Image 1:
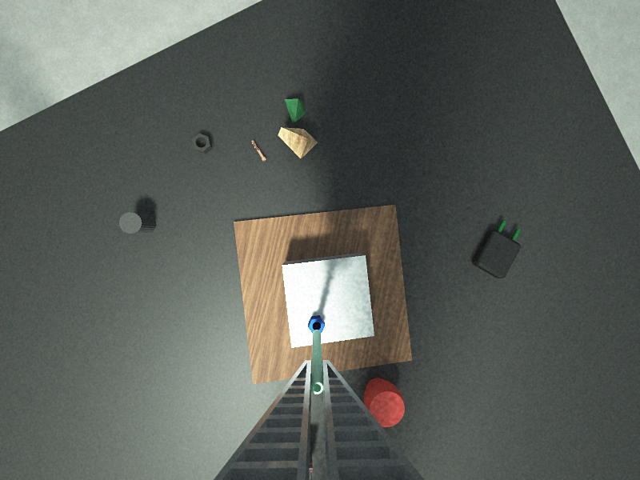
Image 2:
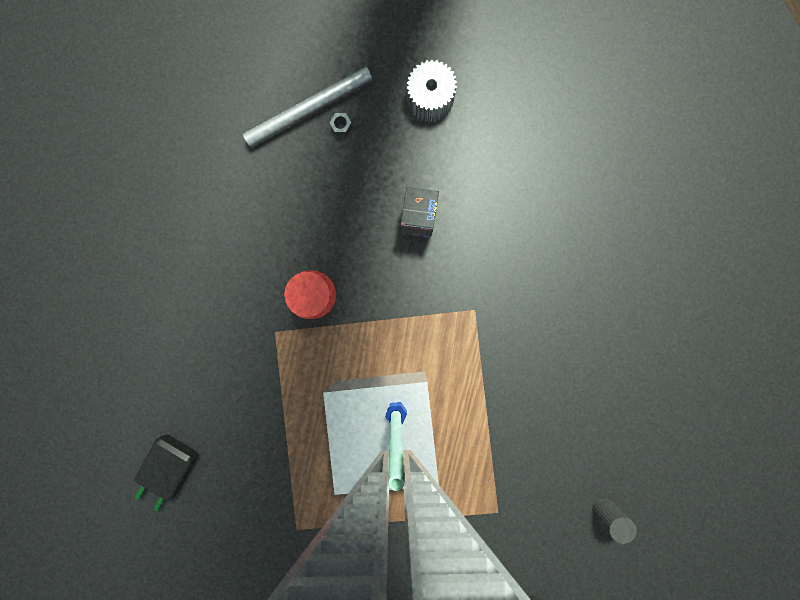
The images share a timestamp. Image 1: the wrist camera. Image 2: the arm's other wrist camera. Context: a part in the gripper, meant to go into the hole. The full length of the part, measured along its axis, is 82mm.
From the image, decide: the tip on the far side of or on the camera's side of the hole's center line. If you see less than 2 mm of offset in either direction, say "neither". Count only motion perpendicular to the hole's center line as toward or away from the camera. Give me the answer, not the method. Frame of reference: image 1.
far side

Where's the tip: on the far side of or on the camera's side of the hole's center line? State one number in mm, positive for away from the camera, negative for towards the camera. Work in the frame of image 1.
3

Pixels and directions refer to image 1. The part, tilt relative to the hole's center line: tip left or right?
right
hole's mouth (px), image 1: x=316, y=326
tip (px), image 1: x=316, y=333
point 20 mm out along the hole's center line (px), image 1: x=318, y=334
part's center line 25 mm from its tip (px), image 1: x=316, y=345
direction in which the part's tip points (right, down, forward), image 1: [-0.02, 0.00, 1.00]
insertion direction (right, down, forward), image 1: [-0.07, -0.01, 1.00]
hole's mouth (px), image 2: x=395, y=415
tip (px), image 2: x=395, y=415
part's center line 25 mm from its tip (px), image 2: x=396, y=430
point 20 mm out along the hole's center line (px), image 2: x=394, y=426
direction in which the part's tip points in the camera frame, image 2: [-0.02, 0.00, 1.00]
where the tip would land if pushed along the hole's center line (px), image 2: x=396, y=411
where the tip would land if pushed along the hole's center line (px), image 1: x=316, y=329
